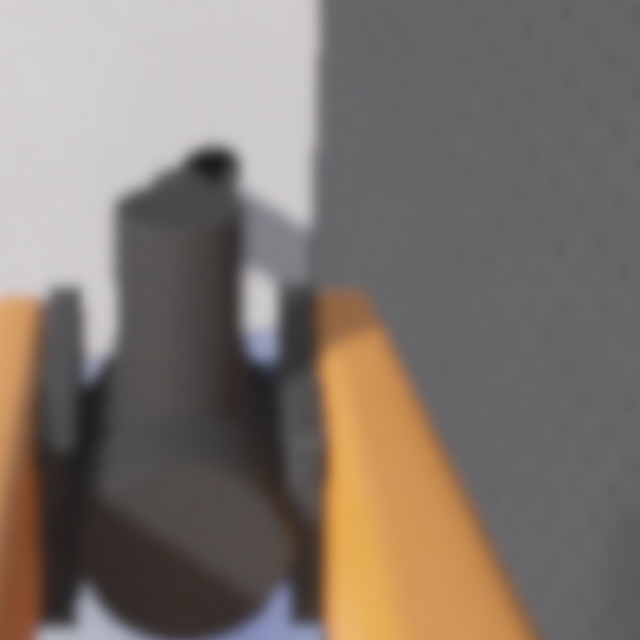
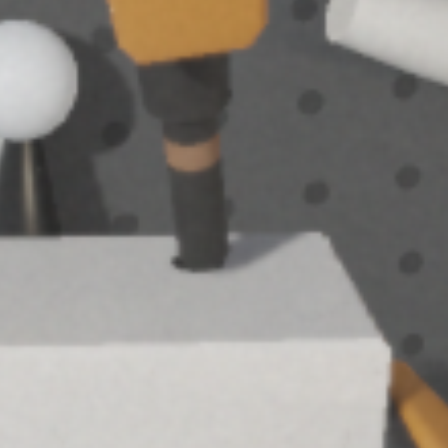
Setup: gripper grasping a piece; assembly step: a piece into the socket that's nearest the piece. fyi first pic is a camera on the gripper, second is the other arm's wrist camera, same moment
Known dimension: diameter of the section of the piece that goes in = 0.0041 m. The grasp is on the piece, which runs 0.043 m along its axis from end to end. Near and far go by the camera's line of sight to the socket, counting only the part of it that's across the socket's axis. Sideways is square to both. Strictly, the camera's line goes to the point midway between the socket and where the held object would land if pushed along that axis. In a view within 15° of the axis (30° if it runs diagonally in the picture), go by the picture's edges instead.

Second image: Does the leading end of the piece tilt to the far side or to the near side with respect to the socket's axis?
far side

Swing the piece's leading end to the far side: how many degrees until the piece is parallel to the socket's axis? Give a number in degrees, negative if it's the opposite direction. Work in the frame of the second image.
-17

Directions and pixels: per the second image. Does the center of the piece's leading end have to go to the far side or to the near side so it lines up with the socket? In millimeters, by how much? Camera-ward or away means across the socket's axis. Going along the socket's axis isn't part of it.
2.3 mm to the far side

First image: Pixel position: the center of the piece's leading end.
[178, 196]

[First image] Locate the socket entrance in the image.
[208, 175]

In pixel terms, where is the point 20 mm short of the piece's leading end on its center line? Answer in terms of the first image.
[180, 339]

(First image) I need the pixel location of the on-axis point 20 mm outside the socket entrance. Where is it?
[315, 356]

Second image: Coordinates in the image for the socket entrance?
[197, 262]

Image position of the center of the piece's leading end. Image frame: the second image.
[203, 253]

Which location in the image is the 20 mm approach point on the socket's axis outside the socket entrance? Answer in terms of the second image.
[204, 18]

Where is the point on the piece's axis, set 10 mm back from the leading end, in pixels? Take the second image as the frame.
[192, 147]

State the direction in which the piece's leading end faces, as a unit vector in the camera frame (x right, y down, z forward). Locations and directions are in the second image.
[0.17, 0.81, 0.56]

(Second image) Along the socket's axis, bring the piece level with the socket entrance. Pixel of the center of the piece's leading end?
[203, 273]

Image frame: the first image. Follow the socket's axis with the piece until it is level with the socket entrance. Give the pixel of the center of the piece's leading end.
[170, 182]

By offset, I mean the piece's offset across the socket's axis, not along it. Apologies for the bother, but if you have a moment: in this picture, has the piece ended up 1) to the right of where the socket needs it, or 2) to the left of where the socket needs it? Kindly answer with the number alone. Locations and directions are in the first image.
2

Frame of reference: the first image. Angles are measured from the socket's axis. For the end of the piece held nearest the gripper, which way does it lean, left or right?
left

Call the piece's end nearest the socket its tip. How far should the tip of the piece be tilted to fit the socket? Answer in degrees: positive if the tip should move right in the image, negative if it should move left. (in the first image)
-10°
